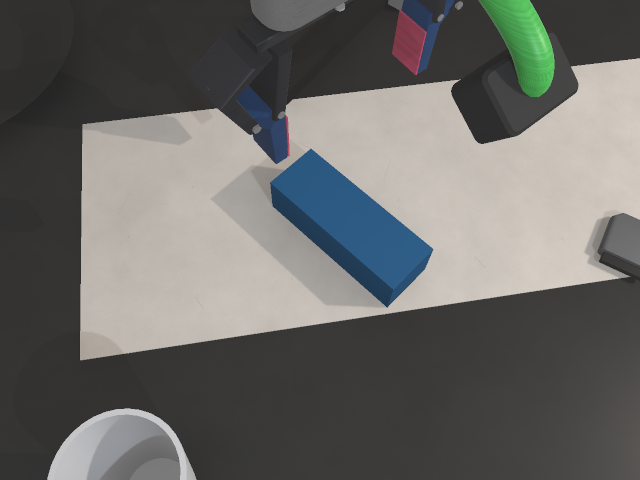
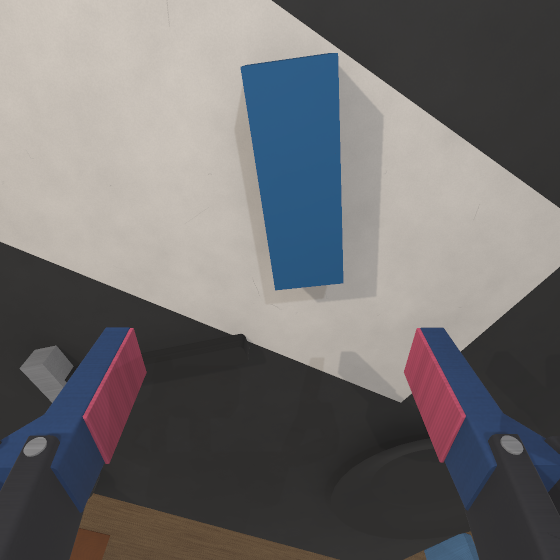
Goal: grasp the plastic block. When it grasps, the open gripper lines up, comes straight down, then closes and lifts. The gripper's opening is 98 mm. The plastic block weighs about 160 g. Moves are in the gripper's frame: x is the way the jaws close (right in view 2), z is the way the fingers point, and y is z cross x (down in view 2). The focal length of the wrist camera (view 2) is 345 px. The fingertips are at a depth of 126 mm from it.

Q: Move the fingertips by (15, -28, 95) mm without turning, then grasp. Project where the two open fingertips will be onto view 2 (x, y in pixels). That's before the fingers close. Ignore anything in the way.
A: (214, 188) and (392, 189)

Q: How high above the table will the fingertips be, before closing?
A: 23 mm

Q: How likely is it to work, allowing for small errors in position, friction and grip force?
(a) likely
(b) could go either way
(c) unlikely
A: a

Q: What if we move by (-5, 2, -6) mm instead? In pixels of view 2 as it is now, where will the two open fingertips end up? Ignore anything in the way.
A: (122, 366) and (399, 366)

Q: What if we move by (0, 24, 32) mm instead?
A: (173, 339) and (377, 339)

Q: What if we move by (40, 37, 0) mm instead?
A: (254, 415) and (484, 414)

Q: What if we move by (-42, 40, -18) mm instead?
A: (37, 459) and (293, 458)

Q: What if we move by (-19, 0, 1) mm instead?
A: (88, 349) and (357, 349)

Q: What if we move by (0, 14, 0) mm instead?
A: (148, 377) and (401, 377)

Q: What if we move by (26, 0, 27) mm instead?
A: (221, 305) and (448, 305)
